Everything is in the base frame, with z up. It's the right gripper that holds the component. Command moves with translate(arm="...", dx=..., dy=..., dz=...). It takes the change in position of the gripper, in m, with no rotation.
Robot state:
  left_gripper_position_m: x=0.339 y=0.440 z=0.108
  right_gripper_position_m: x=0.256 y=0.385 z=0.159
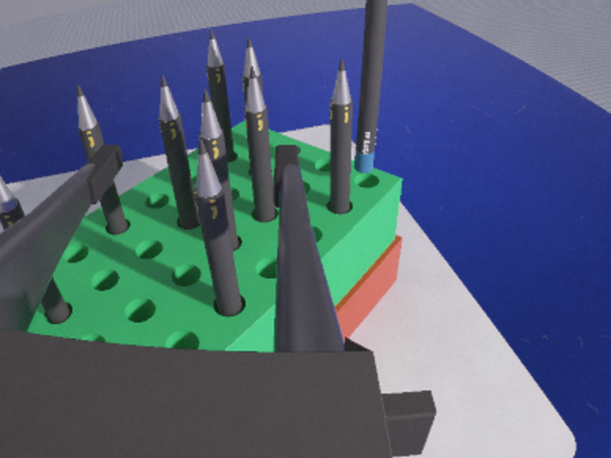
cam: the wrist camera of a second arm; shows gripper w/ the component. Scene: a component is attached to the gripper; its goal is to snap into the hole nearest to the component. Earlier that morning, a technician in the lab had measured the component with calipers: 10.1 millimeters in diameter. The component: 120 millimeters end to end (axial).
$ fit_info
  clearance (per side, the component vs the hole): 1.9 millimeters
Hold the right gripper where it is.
translate(arm="right", dx=0.000, dy=0.000, dz=0.000)
